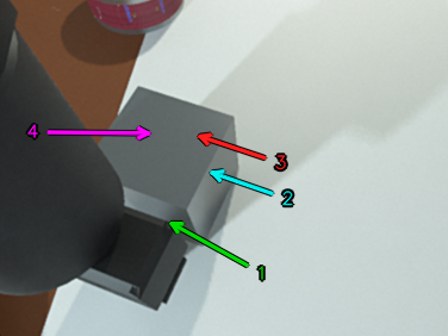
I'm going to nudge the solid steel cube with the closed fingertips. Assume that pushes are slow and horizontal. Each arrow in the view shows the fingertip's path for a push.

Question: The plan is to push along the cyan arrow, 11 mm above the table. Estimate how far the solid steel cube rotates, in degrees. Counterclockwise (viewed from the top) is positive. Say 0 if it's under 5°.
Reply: 20
